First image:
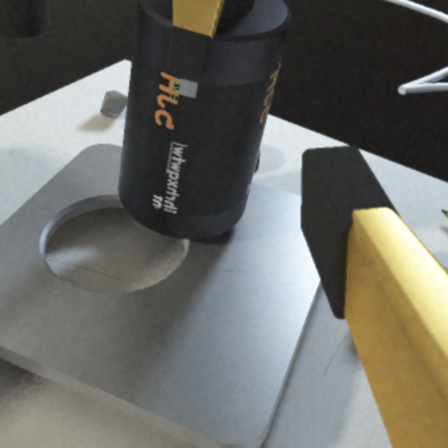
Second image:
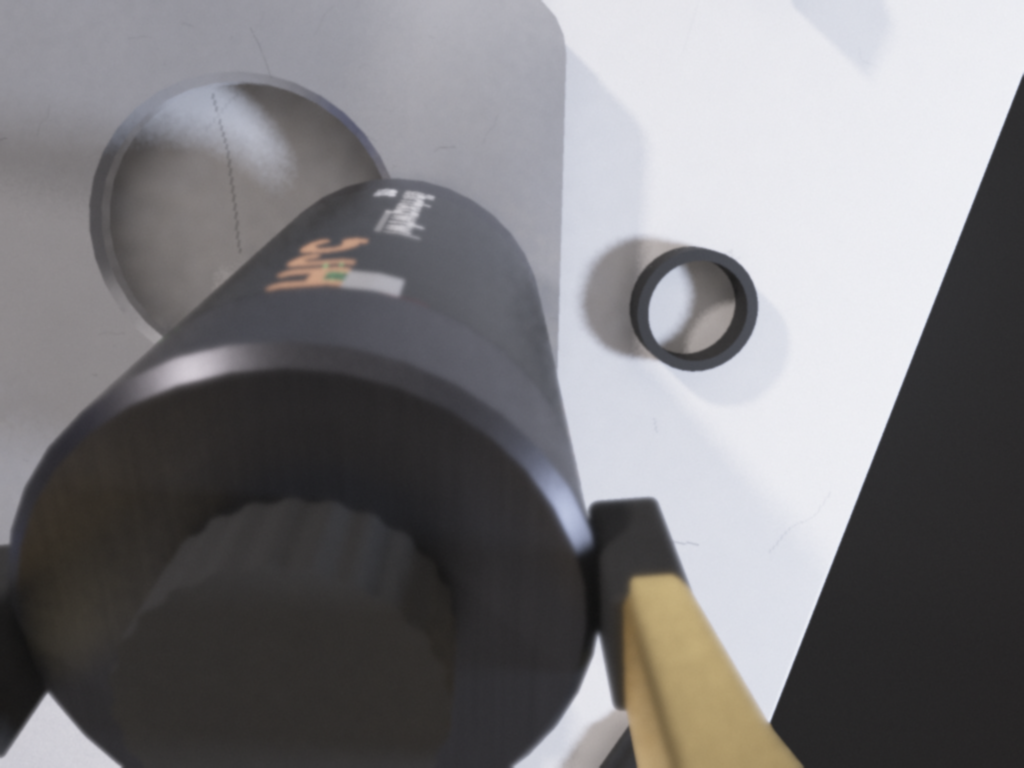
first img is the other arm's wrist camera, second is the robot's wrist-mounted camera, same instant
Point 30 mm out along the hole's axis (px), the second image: (216, 243)
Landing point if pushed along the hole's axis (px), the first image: (181, 208)
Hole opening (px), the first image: (114, 238)
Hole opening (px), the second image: (248, 232)
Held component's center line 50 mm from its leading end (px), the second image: (376, 404)
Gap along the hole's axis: 9.1 mm

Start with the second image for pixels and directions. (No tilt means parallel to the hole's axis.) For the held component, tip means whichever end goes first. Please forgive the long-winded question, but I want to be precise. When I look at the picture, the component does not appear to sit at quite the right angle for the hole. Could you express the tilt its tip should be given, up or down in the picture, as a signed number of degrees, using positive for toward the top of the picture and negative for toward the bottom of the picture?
-7.9°

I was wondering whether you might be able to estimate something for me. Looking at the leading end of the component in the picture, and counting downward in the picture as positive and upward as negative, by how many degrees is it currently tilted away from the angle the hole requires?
-7.9°
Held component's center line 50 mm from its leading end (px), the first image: (195, 115)
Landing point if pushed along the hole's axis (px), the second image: (403, 312)
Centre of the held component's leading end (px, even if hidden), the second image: (402, 318)
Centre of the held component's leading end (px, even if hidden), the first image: (181, 193)
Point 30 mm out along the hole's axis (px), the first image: (114, 187)

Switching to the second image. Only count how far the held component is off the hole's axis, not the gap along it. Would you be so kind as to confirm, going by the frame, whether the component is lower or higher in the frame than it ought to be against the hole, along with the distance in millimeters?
Lower, 19.8 mm

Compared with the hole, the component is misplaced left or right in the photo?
Right

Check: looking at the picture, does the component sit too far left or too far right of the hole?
Too far right

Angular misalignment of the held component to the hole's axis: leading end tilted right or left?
Right

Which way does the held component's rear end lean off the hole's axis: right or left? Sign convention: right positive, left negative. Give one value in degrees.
-3.6

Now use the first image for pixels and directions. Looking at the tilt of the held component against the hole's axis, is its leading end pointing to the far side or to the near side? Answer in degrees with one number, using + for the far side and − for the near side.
6.6

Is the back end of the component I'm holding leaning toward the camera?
Yes.

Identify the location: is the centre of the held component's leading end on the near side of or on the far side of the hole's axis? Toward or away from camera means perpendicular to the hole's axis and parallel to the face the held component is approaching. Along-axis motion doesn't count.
Far side

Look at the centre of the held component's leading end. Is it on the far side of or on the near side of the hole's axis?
Far side
